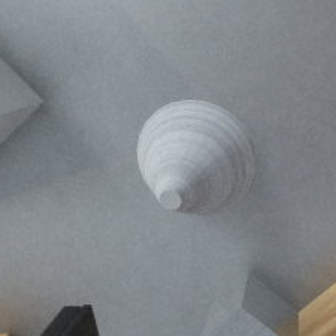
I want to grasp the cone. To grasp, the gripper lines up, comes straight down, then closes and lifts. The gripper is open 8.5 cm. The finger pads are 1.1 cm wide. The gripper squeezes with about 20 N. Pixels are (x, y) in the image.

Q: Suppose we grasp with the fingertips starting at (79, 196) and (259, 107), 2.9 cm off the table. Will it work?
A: No.
